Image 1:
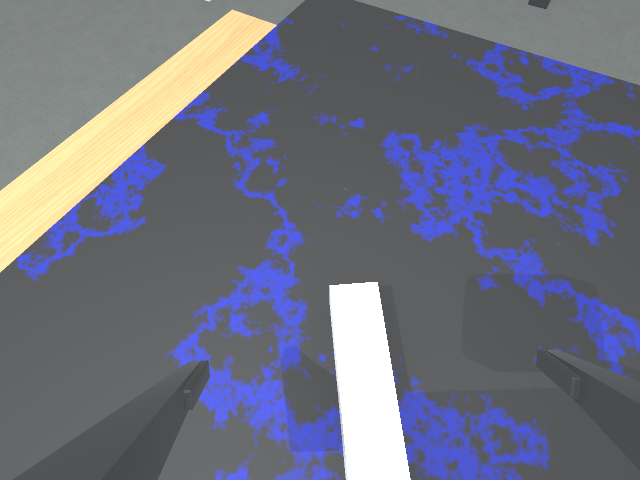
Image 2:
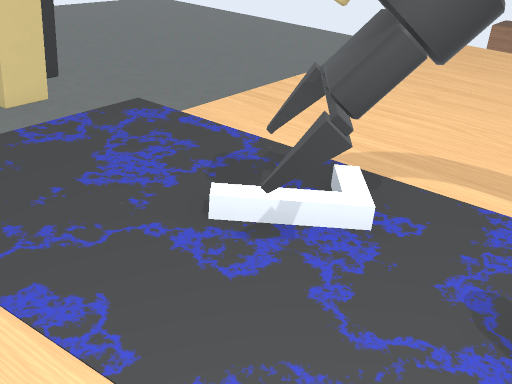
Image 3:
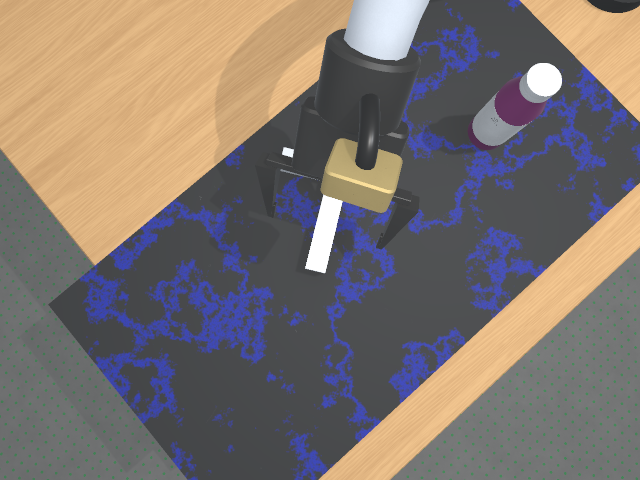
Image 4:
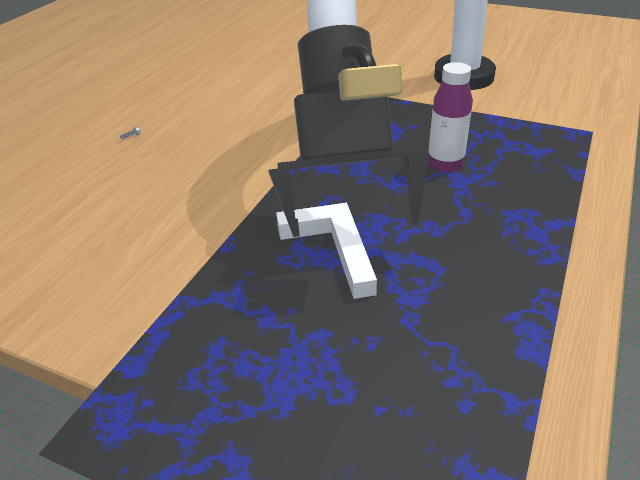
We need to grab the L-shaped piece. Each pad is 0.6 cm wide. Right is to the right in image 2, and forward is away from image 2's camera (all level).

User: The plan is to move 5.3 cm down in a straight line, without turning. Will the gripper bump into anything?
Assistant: Yes.
